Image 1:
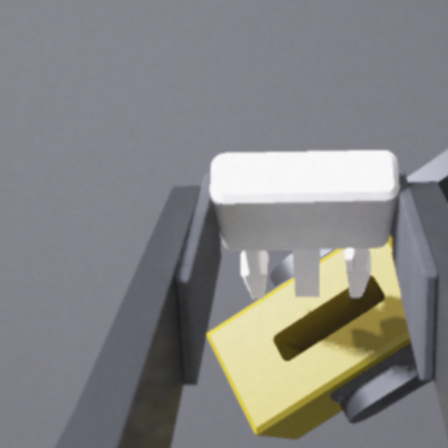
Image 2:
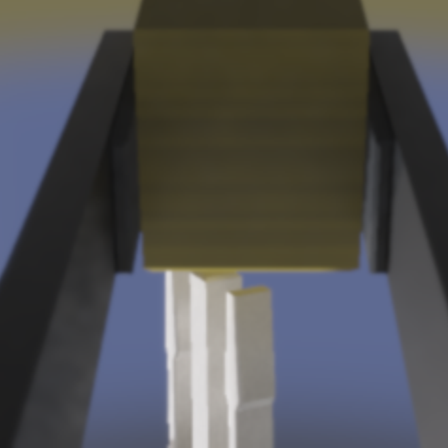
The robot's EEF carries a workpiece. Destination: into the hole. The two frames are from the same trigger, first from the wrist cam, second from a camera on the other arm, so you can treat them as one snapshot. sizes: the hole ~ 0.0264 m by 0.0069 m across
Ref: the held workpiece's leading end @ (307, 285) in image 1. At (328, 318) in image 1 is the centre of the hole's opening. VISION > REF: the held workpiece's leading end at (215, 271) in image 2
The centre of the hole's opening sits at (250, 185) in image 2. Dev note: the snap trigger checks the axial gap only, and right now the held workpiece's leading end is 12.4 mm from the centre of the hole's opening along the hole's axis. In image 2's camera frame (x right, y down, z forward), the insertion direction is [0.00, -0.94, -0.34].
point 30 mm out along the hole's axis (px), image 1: (285, 293)
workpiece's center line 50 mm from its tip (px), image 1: (305, 177)
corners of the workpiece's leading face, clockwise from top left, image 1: (252, 274), (361, 271), (362, 297), (252, 299)
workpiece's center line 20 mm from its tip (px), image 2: (218, 415)
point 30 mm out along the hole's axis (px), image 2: (250, 370)
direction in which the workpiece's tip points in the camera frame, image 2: [-0.01, -1.00, -0.04]
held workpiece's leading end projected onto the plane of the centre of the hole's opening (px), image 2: (214, 191)
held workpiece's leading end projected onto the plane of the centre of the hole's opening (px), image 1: (323, 296)
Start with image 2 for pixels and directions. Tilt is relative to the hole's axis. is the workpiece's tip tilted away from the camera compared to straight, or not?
yes
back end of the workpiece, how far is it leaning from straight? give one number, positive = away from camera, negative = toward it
-18°
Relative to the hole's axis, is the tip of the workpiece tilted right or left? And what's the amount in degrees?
0 degrees
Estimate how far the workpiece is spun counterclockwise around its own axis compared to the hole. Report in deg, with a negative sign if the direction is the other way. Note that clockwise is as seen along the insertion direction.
-27
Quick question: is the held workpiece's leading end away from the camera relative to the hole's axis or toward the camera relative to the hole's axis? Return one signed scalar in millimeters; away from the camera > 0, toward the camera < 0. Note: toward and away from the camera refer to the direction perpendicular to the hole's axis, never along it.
-1.3
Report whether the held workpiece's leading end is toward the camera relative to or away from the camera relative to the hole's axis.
toward
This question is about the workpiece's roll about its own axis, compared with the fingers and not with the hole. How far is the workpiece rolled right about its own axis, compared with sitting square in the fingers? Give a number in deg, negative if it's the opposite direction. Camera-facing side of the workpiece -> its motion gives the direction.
0
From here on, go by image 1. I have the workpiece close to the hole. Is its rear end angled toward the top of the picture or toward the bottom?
Top
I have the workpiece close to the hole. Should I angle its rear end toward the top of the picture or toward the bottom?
Bottom
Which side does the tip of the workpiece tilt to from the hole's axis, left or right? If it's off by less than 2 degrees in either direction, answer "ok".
left
